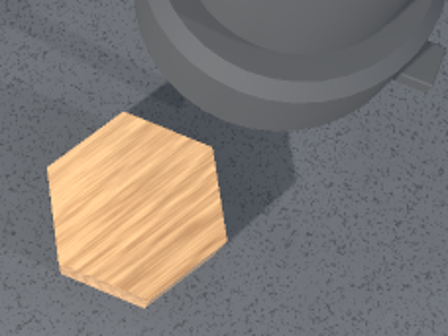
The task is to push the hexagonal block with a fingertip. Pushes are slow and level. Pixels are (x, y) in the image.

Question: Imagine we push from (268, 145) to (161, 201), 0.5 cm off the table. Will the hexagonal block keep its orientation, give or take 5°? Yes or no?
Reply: Yes
